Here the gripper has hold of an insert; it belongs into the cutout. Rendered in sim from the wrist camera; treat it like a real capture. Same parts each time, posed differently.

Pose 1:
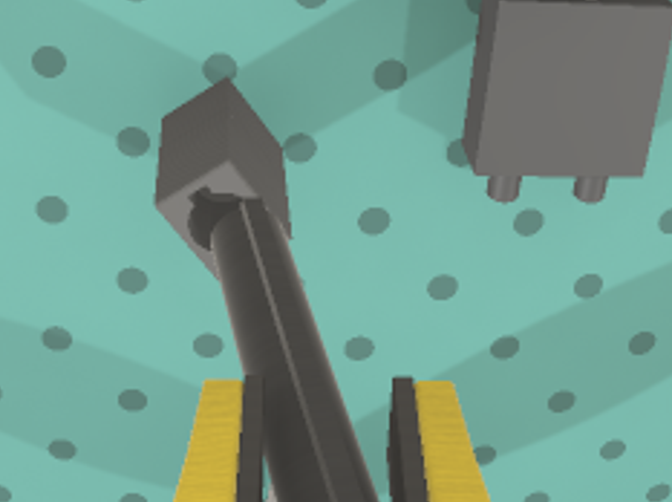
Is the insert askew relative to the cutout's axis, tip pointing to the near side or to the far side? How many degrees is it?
3° to the near side
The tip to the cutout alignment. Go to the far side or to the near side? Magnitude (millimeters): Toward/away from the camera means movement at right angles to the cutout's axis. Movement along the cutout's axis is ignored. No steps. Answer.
11.0 mm to the far side
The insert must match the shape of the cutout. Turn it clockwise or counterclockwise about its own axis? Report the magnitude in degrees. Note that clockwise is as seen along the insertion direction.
40° counterclockwise
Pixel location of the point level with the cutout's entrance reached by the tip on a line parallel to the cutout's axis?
(244, 166)
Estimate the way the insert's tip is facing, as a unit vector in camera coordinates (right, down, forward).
[-0.18, -0.37, 0.91]
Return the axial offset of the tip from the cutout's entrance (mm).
22.7

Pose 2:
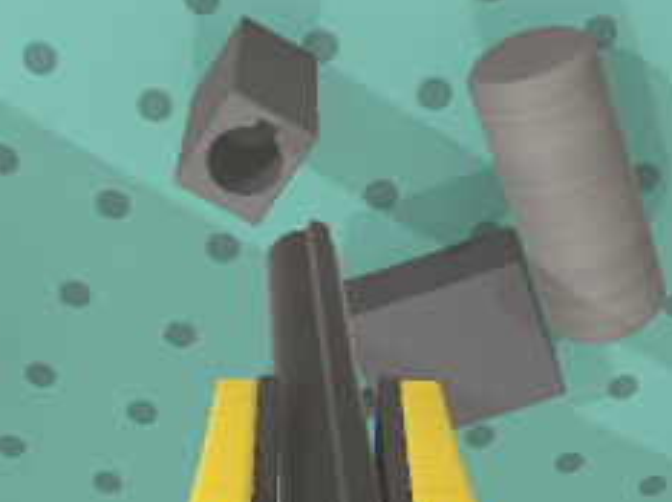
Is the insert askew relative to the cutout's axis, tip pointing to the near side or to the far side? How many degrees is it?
3° to the far side
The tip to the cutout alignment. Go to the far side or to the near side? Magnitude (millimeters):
10.1 mm to the near side
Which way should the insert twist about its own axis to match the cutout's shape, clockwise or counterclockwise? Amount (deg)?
11° clockwise
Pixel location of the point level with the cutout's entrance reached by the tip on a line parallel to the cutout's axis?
(302, 219)
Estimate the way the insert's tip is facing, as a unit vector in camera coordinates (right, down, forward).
[-0.03, -0.27, 0.96]
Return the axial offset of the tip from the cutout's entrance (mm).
13.1

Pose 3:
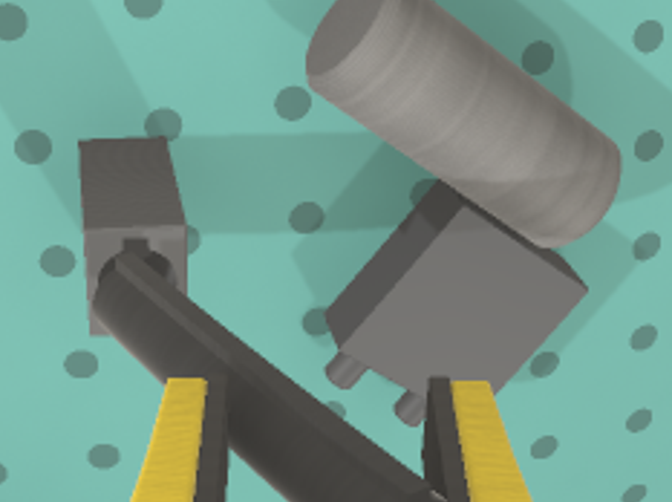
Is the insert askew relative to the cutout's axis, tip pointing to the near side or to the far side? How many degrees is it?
3° to the far side
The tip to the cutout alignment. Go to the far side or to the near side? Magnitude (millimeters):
0.3 mm to the far side
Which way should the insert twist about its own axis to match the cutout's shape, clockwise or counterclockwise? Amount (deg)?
1° clockwise
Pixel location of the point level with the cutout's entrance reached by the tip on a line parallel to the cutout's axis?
(124, 282)
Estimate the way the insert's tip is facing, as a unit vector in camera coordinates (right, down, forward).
[-0.52, -0.16, 0.84]
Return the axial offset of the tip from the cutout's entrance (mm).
4.9

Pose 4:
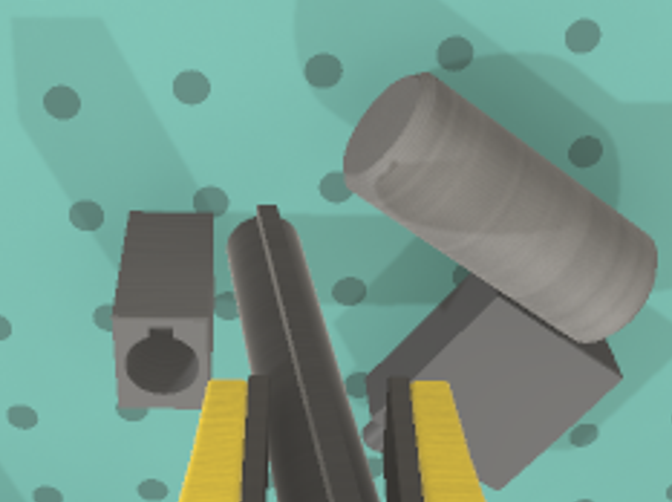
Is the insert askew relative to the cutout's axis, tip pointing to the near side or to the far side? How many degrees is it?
1° to the near side
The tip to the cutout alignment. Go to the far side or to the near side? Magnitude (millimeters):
25.9 mm to the far side
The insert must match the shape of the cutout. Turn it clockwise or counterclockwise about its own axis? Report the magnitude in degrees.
4° counterclockwise
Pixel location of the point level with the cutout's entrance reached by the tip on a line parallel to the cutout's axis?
(263, 236)
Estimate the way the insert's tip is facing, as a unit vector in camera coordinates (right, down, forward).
[-0.14, -0.34, 0.93]
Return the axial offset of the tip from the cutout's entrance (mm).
3.1

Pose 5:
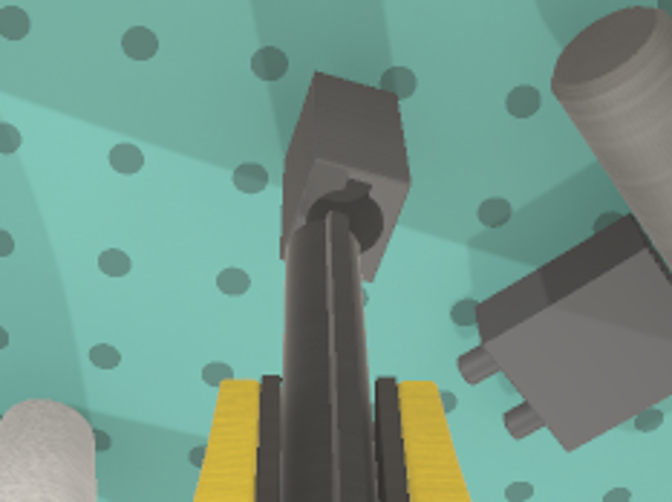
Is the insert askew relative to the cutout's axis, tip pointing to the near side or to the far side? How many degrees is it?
0°
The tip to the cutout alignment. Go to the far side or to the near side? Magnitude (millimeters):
1.1 mm to the near side
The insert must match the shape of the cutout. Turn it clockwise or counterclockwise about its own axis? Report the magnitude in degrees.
2° counterclockwise
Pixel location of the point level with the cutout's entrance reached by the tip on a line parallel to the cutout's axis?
(322, 230)
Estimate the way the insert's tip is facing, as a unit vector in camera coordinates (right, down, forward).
[0.02, -0.31, 0.95]
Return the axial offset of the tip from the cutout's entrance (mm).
6.5
